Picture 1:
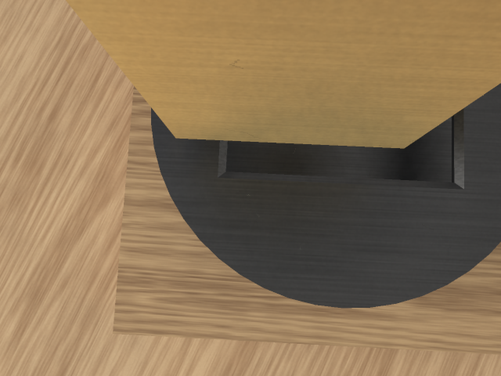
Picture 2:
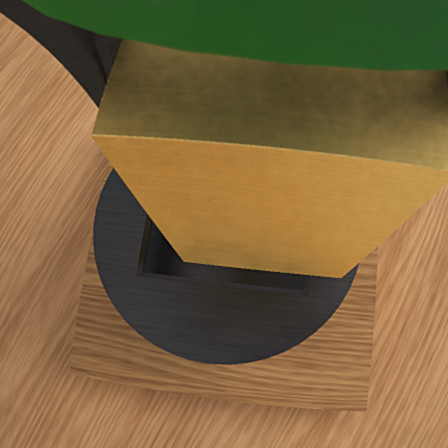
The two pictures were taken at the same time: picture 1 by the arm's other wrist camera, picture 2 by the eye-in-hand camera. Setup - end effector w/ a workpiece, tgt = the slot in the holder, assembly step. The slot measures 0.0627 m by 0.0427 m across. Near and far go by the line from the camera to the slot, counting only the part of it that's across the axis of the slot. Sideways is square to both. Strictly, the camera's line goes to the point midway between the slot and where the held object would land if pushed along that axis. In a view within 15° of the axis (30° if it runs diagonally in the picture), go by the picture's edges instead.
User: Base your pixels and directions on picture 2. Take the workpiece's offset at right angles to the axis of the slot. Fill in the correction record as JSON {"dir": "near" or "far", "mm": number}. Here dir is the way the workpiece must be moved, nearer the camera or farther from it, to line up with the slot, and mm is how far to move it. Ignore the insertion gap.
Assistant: {"dir": "far", "mm": 3.5}
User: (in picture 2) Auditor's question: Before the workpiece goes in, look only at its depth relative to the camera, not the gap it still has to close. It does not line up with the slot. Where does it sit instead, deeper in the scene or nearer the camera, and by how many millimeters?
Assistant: Nearer the camera, 3.5 mm
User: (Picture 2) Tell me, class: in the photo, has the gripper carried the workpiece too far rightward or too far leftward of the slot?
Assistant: It has carried it too far rightward.
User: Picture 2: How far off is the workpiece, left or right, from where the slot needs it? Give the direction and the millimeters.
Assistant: 14.7 mm right
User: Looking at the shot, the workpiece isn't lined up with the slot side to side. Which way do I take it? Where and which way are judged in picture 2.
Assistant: Left
